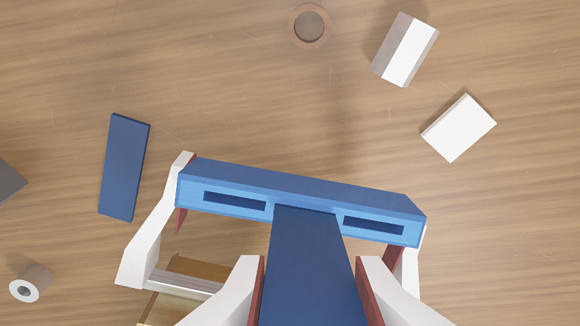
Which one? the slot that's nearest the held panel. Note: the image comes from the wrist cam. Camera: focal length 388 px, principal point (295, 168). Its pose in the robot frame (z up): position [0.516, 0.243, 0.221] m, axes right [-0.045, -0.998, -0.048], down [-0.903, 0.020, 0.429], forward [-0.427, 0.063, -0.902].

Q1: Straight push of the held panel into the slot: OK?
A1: Yes. It's lined up and straight, so slide it straight in.

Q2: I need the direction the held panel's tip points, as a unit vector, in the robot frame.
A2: [-0.21, 0.06, -0.98]

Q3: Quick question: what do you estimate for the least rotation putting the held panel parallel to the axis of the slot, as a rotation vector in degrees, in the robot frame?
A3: [0, 0, 0]

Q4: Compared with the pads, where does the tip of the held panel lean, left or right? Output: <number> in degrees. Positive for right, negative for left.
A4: 0

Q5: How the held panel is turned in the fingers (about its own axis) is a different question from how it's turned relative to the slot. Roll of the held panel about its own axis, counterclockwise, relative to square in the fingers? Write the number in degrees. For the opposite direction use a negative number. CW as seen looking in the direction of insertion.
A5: -10

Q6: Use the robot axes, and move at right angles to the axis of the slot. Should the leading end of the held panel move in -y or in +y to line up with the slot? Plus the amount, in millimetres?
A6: 0.0 mm

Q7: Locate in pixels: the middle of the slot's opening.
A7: (304, 213)

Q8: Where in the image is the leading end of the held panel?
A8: (304, 214)

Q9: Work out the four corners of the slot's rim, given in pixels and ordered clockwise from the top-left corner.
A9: (275, 203), (335, 213), (333, 223), (273, 212)

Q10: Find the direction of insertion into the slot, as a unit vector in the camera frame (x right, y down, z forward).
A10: [-0.01, -0.23, 0.97]

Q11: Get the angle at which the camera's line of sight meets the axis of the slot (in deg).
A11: 20°

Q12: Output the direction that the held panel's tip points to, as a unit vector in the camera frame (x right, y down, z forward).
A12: [-0.01, -0.23, 0.97]

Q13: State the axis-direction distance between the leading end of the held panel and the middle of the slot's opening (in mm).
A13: 1.7 mm

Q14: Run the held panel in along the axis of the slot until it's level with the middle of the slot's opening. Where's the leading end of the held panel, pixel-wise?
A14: (304, 213)
